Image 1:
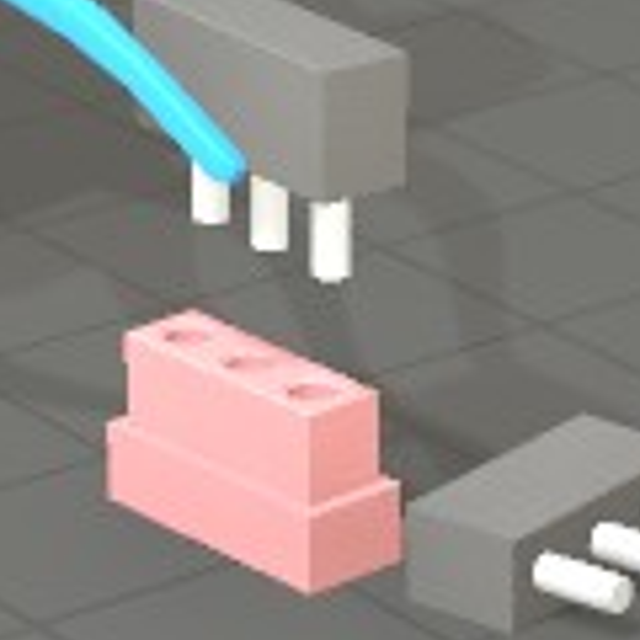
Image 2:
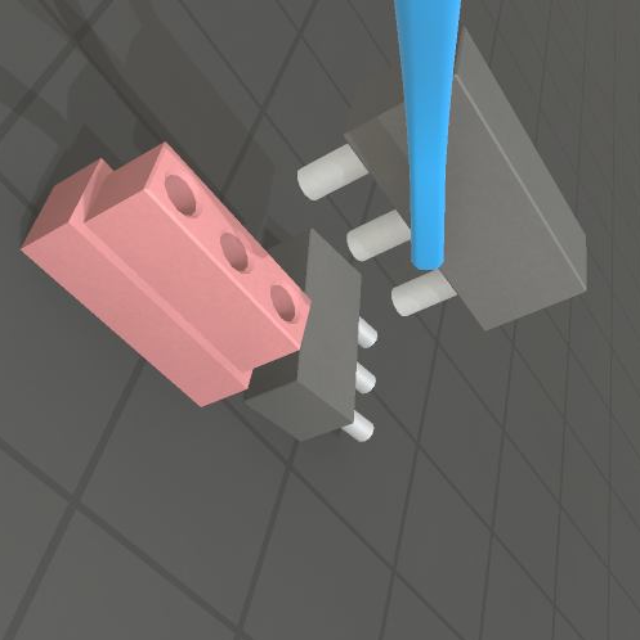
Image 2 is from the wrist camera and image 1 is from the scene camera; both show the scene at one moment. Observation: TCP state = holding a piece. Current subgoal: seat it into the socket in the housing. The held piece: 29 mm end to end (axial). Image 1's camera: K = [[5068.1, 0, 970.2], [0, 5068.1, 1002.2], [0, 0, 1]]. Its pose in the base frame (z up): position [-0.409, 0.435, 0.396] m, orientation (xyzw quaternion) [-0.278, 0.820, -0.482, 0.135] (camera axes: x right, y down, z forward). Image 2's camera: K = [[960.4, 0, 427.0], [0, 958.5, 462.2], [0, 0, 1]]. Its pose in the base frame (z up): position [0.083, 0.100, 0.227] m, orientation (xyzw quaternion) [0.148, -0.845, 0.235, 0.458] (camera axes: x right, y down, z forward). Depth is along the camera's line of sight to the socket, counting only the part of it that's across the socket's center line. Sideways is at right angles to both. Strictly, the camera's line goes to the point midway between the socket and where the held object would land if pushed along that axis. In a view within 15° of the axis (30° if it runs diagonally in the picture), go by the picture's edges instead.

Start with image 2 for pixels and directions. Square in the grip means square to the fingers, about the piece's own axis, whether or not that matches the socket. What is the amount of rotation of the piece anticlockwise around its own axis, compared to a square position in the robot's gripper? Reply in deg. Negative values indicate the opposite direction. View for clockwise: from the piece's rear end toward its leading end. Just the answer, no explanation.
-10.8
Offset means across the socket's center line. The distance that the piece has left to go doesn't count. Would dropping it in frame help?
No
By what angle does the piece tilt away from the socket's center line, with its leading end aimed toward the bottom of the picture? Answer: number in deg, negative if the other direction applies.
0.7
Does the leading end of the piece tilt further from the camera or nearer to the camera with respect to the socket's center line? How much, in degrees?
1.2° nearer
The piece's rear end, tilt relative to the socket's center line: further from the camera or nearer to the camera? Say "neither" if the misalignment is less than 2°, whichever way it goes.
neither
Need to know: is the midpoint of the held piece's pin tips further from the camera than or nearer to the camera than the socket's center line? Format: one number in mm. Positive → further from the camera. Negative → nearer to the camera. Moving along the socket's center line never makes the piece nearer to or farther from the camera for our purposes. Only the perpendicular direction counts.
1.6
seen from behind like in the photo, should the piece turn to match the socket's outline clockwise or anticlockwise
anticlockwise
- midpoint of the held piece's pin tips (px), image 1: [270, 244]
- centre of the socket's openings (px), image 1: [250, 360]
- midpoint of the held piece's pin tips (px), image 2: [356, 246]
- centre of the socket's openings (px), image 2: [237, 250]
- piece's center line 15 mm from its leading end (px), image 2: [441, 206]
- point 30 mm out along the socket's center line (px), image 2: [398, 172]
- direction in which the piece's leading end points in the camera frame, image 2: [-0.84, 0.28, 0.46]
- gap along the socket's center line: 18.2 mm
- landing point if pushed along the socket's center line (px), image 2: [263, 288]
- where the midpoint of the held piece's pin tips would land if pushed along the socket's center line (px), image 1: [273, 380]
